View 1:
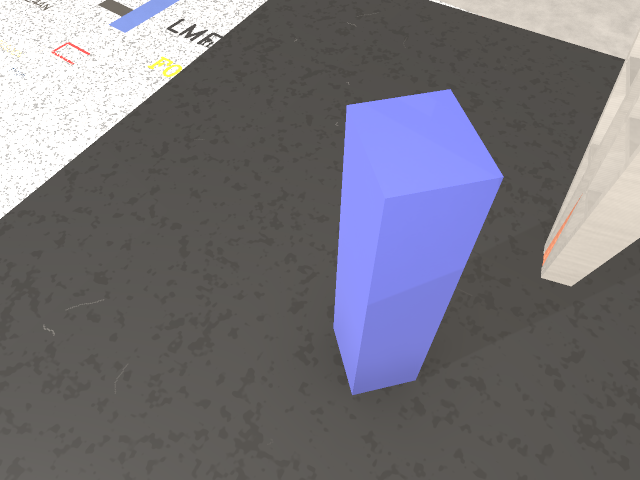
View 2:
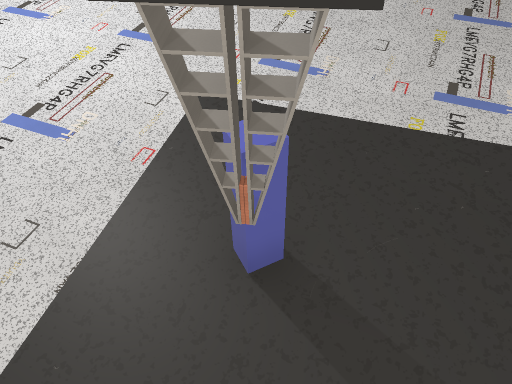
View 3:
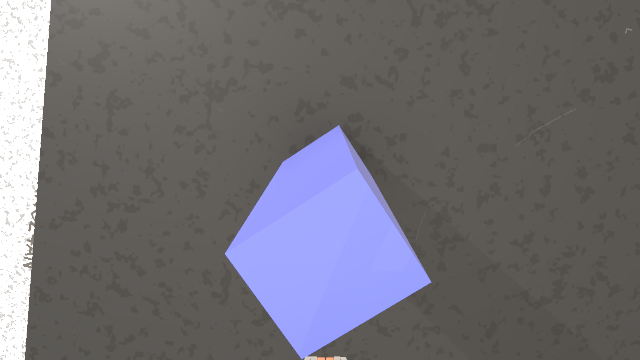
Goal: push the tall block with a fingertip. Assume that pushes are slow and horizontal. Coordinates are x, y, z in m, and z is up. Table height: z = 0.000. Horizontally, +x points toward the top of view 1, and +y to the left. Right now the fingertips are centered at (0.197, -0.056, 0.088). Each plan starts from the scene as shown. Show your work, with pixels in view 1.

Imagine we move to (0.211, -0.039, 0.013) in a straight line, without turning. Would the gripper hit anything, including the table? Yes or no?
Path of the gripper's tip: (557, 265) to (431, 339)
Height above the table: 0.088 m to 0.013 m
After 0.054 m, a finger hits the tall block at (503, 176).
Answer: Yes

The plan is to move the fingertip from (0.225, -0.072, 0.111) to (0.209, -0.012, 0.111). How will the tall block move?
Center of mass: (389, 277)
Path: (628, 119) to (390, 164)
The push is 0.111 m up, and the edge of the base is 0.013 m past the center of mass.
Tipping takes table friction over about 0.1, and most tables have more.
Answer: It starts to tip over.

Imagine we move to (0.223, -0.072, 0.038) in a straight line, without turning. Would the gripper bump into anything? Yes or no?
Path of the gripper's tip: (557, 265) to (529, 278)
Height above the table: 0.088 m to 0.038 m
Nothing is in the way.
Answer: No
